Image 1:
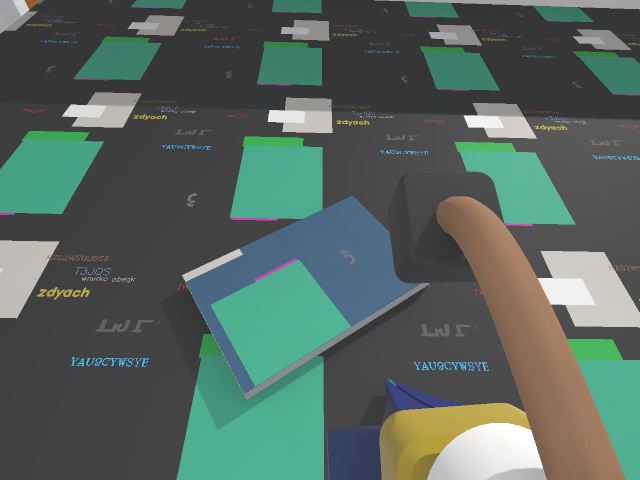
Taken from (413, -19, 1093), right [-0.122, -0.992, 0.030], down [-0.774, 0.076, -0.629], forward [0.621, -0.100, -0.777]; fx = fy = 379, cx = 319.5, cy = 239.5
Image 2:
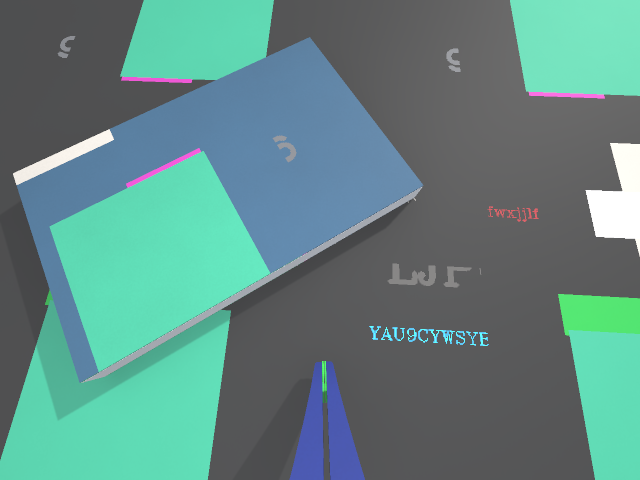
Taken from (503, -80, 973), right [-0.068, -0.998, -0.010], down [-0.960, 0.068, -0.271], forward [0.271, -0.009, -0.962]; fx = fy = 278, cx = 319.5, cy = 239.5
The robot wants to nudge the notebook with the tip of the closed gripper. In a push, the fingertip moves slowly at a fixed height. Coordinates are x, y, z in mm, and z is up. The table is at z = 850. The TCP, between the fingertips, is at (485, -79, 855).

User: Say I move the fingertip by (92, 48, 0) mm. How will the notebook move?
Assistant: It slides along with almost no turn.

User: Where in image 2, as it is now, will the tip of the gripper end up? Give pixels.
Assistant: (210, 165)

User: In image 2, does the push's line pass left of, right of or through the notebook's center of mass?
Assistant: Through it
